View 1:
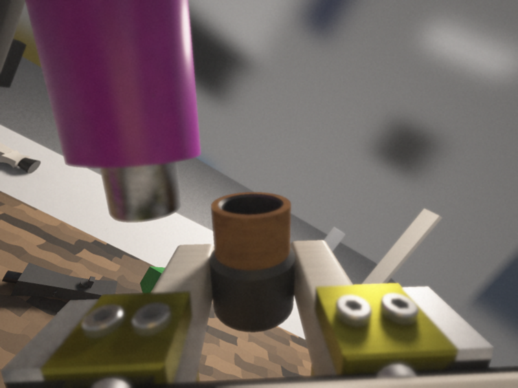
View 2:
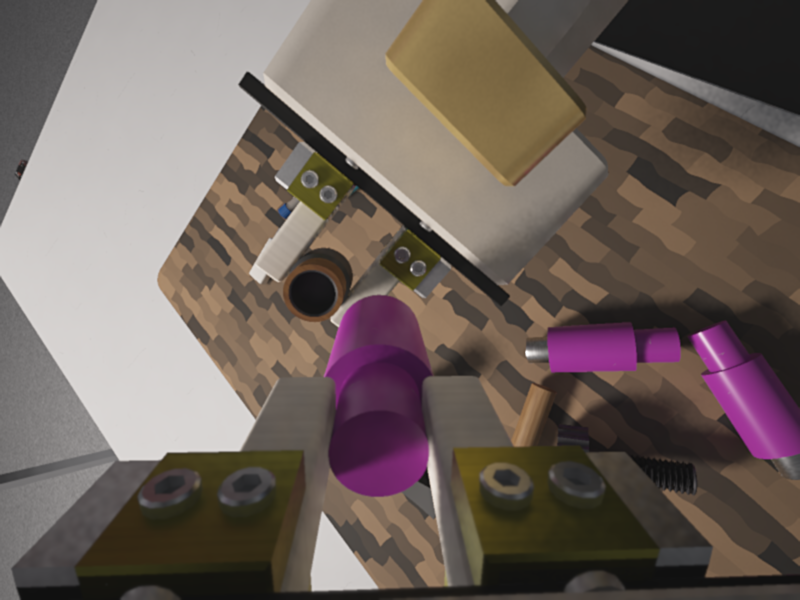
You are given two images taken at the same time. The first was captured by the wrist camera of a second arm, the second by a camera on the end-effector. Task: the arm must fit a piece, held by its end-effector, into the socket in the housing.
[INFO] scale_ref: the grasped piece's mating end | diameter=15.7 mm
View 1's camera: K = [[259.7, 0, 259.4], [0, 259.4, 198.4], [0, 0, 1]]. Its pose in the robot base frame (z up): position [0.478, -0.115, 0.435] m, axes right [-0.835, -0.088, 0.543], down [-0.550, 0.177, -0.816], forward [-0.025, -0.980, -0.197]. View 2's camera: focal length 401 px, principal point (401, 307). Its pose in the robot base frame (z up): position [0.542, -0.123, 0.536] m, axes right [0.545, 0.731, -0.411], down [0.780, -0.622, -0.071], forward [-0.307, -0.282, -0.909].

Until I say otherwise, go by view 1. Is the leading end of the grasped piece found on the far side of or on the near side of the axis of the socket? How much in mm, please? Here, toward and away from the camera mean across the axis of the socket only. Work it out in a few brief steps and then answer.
View 1: tip at (147, 210), socket at (251, 203)
View 2: tip at (379, 321), socket at (313, 293)
Let g be the gap along the axis, d the offset away from view 1's camera, and s the offset to the right in view 1
s ≈ -25.6 mm
In view 1 it looks -1.1 mm out along the axis: 0.95 g + 0.31 d + 0.06 s = -1.1
In view 2 it looks -4.1 mm out along the axis: 0.3 g + 0.95 d + 0.1 s = -4.1
Solving: g = 1.1 mm, d = -2.0 mm
Answer: Near side, 2.0 mm
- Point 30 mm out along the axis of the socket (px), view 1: (247, 81)
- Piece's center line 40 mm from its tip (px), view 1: (116, 13)
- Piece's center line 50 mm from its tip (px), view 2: (379, 386)
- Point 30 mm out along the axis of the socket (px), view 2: (296, 320)
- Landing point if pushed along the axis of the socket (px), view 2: (379, 320)
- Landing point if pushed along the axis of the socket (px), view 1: (148, 215)

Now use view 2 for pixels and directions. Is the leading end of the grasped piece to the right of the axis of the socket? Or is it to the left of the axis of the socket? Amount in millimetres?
Right, 25.5 mm
